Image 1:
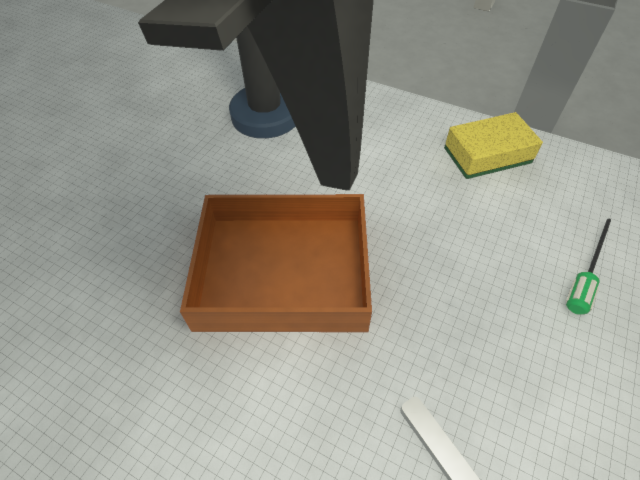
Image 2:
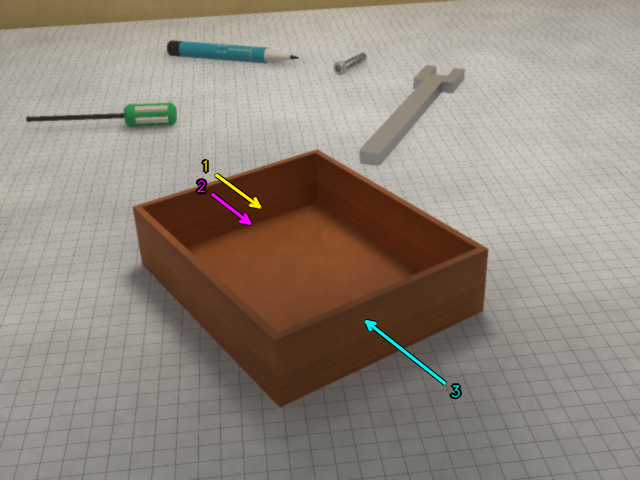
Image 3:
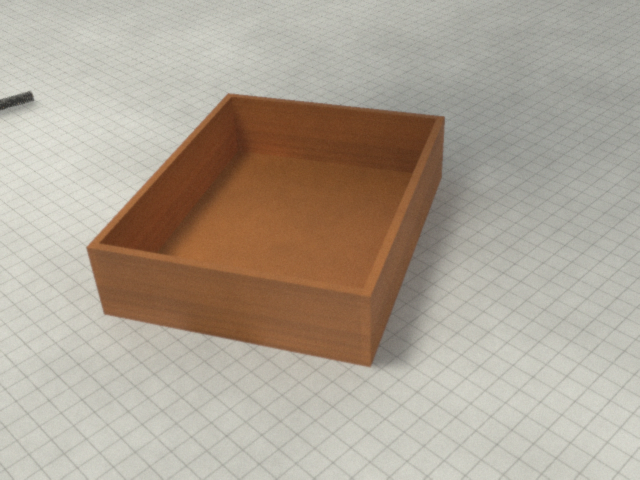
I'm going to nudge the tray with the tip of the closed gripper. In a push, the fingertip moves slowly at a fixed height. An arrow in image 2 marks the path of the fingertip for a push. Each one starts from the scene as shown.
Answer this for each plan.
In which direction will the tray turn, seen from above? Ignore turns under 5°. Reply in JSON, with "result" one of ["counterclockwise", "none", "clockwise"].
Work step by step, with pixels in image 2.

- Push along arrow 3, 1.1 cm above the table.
Center of mass: (302, 267)
Path: (444, 383) to (366, 321)
The line of the push goes through the center of mass.
That leaves almost no lever to turn it.
Answer: {"result": "none"}

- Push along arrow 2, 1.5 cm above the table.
Center of mass: (302, 267)
Path: (212, 194) to (249, 222)
The line of the push goes through the center of mass.
That leaves almost no lever to turn it.
Answer: {"result": "none"}
